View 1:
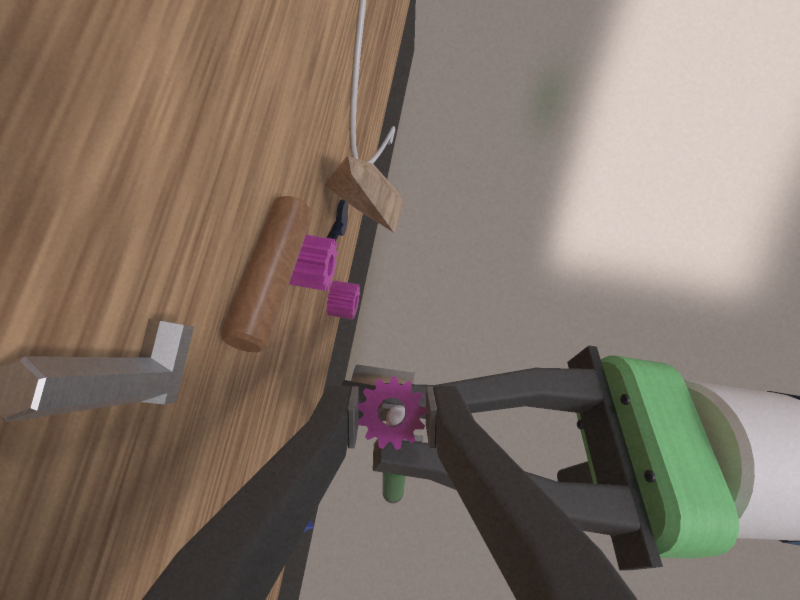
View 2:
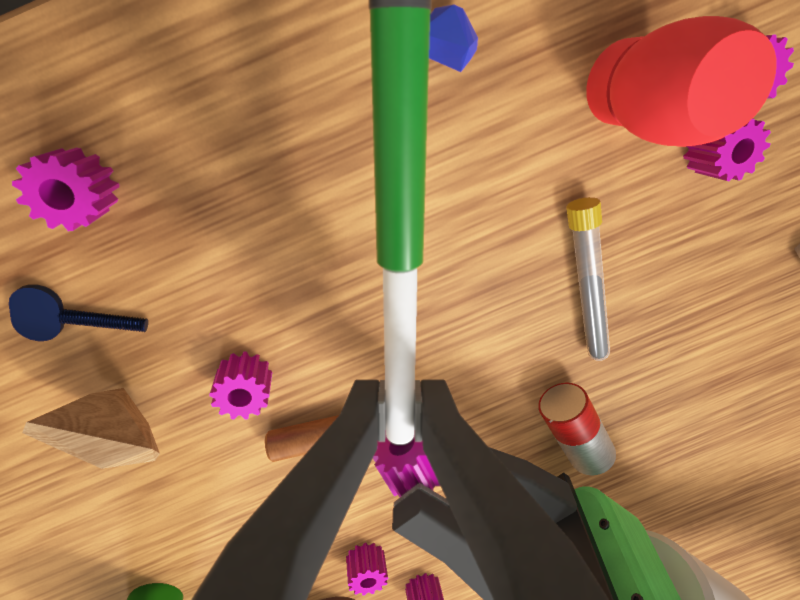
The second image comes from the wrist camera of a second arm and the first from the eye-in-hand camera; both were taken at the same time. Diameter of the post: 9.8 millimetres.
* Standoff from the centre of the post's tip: 7.1 mm

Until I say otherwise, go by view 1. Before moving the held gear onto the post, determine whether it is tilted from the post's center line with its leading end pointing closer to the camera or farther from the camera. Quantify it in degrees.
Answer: 22 deg farther

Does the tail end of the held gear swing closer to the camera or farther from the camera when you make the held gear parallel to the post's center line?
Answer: Farther
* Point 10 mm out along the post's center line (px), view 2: (399, 455)
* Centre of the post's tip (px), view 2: (399, 435)
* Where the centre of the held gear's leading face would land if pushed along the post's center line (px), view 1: (391, 418)

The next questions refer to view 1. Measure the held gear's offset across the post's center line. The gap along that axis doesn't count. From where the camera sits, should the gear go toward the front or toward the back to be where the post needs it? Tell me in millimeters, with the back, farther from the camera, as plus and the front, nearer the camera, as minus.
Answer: +0.8 mm
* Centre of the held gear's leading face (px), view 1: (391, 411)

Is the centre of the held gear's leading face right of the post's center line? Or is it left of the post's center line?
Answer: Left
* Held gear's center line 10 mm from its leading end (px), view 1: (391, 412)
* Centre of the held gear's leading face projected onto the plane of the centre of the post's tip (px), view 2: (401, 430)
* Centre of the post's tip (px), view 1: (398, 416)
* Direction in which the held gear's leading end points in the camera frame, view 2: [-0.37, -0.81, -0.46]
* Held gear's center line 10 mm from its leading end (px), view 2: (411, 461)
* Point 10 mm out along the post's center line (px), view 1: (399, 407)
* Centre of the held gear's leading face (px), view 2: (401, 444)
